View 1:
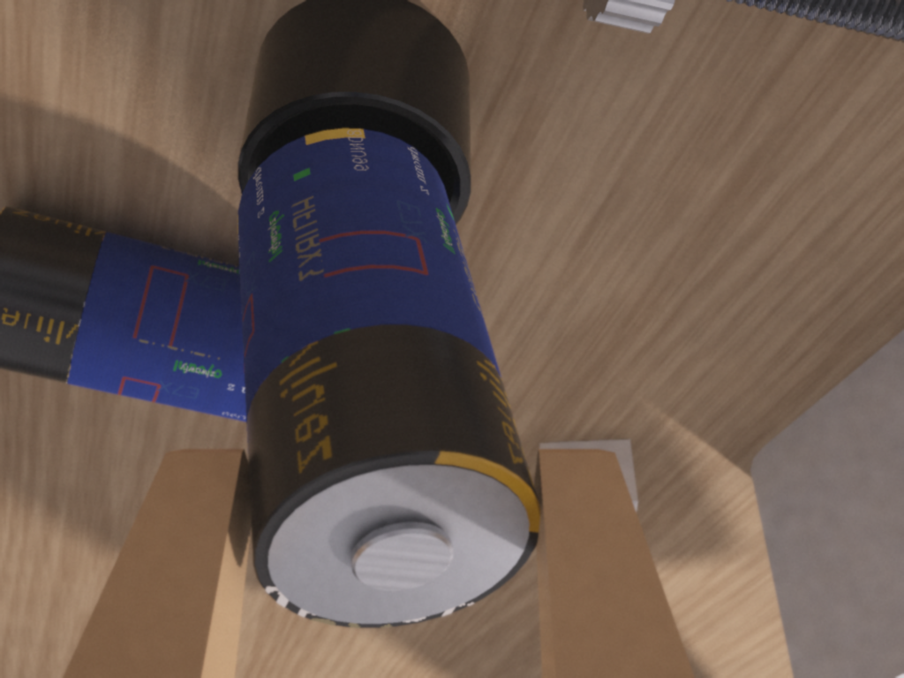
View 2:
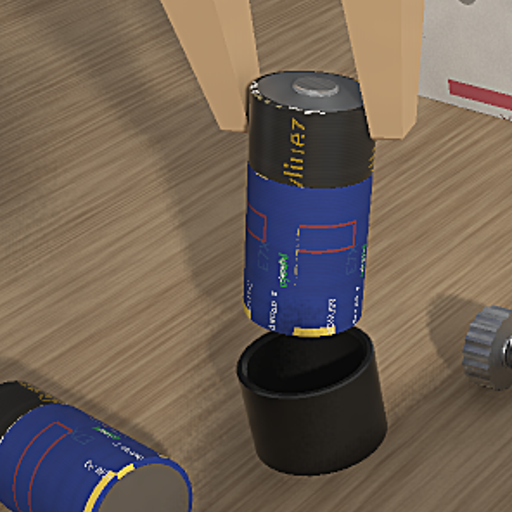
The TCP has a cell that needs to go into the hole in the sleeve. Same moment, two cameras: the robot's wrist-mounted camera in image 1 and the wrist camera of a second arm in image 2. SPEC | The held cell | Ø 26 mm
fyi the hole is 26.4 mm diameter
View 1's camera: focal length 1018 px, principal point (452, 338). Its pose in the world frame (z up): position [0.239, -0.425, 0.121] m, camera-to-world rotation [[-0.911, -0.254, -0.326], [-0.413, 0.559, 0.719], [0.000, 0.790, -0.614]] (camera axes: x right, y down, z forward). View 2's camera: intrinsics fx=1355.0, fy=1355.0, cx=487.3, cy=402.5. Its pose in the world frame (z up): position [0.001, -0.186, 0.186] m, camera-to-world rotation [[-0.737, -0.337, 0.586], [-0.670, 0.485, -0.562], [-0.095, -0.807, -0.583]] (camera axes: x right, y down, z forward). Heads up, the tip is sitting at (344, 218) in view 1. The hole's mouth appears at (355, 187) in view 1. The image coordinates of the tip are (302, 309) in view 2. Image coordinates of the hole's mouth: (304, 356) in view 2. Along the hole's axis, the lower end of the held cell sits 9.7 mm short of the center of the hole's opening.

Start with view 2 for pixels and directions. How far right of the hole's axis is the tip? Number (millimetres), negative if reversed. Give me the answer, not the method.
1.7

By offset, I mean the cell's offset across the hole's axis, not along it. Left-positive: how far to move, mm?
1.7 mm

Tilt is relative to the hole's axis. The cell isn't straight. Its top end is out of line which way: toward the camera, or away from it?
away

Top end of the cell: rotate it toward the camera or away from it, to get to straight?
Toward

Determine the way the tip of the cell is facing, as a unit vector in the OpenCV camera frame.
[-0.12, 0.85, 0.51]

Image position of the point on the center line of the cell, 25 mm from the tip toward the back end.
(308, 204)

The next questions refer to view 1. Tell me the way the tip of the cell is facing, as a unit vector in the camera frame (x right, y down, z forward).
[-0.18, -0.68, 0.71]

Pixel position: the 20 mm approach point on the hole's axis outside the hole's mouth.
(345, 302)

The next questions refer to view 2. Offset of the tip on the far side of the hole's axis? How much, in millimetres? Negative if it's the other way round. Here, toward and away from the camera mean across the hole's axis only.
3.7

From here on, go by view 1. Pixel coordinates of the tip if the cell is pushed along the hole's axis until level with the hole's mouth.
(349, 164)

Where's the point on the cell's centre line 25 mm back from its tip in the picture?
(368, 357)

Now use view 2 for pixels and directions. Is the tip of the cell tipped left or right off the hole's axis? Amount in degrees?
13° left

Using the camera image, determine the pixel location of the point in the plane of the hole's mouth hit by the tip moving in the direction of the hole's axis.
(310, 346)

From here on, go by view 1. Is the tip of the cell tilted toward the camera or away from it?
away

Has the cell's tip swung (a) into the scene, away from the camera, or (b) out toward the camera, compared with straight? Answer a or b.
a
